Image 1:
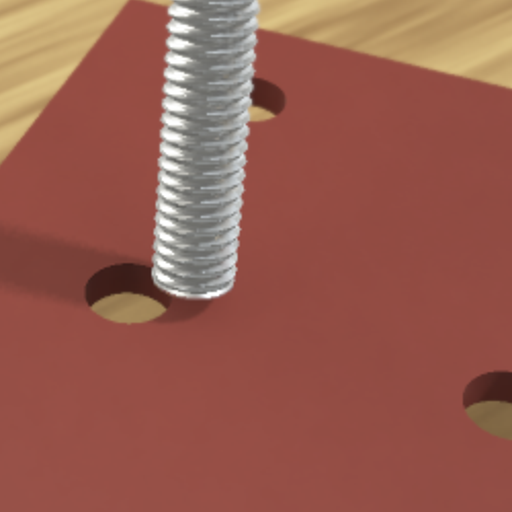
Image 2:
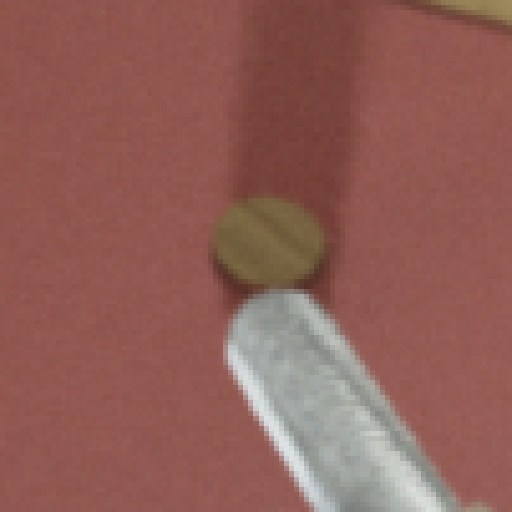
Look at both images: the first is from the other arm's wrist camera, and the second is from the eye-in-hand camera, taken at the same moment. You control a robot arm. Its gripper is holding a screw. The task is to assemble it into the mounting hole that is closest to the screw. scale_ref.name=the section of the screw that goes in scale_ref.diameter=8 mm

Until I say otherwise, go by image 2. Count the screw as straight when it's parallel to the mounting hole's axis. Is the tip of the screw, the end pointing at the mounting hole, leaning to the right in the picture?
No
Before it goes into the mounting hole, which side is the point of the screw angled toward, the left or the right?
It's angled toward the left.
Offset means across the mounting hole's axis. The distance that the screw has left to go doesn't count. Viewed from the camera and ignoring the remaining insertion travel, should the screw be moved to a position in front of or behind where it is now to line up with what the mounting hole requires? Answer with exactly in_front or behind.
in_front
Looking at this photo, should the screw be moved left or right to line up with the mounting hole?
It should be moved left.
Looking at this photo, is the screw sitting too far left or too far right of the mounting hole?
It's sitting too far right.
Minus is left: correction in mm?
-0.8 mm
